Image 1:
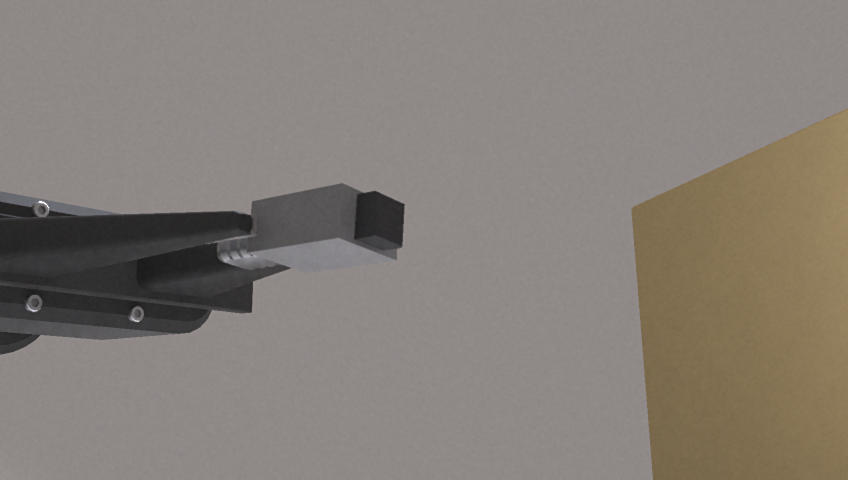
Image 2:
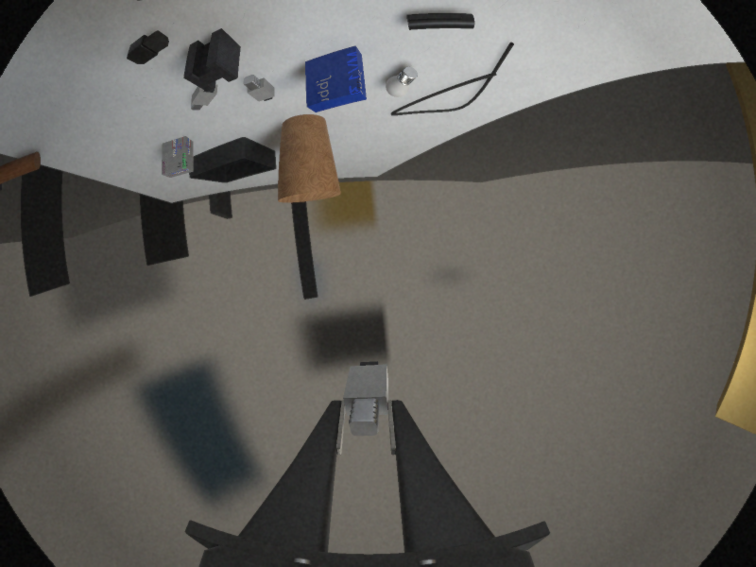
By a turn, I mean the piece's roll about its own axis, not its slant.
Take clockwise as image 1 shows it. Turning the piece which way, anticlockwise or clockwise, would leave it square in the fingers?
anticlockwise

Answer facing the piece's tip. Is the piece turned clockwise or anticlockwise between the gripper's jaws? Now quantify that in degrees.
5.8 degrees clockwise
